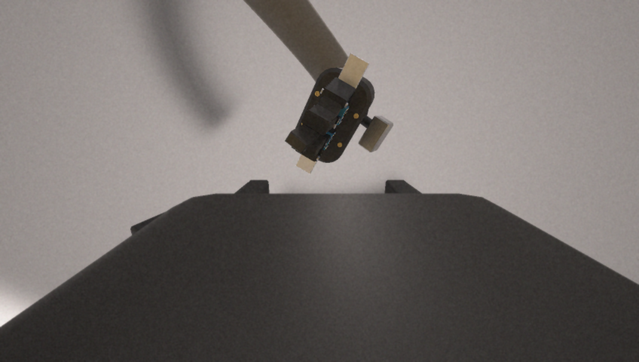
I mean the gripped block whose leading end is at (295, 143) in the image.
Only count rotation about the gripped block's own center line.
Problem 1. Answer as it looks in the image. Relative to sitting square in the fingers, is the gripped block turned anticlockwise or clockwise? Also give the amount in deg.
8° clockwise

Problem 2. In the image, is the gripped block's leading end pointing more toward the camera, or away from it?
toward
